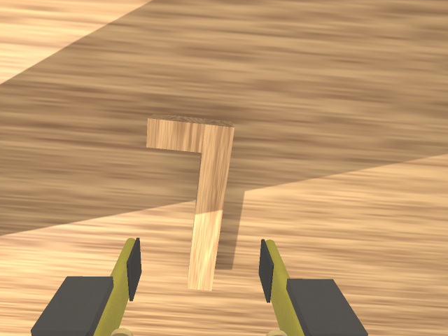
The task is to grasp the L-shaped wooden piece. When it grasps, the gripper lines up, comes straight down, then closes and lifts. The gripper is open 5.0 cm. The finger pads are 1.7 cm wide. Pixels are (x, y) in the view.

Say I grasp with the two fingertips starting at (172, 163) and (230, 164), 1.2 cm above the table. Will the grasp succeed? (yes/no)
yes
